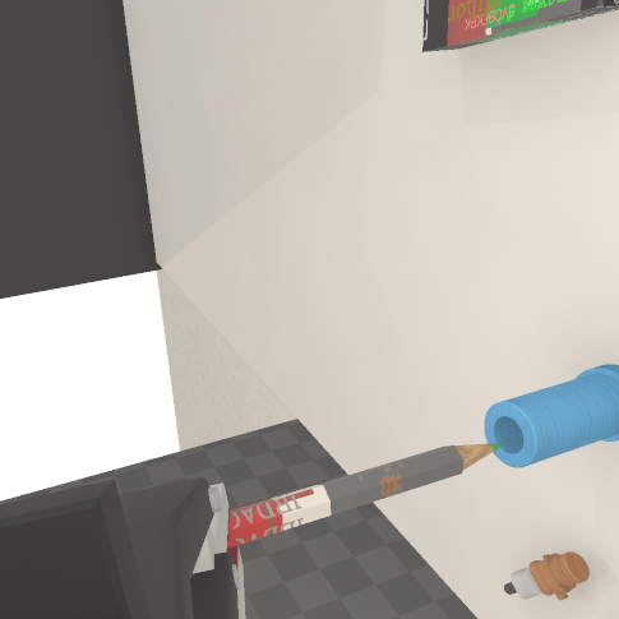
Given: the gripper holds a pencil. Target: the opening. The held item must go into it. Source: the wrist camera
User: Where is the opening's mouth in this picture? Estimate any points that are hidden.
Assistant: (508, 435)

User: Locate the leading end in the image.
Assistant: (501, 444)

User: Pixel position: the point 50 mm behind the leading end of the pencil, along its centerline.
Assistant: (369, 485)

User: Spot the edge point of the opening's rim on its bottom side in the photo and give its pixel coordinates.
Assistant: (515, 453)

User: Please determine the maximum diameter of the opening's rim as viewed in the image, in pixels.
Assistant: 40 px

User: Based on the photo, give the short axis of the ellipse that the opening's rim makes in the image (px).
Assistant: 27 px

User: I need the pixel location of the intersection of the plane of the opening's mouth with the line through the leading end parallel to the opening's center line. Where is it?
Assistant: (508, 442)

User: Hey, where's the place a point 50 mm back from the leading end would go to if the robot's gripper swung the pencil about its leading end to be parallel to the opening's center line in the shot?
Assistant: (372, 486)

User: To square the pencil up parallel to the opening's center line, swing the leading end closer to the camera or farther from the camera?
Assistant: Farther

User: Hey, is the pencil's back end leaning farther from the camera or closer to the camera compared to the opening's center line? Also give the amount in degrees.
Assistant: Farther, 2°

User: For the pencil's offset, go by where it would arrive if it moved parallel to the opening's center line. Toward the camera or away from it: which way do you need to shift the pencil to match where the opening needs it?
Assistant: Toward

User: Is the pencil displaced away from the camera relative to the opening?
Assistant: Yes
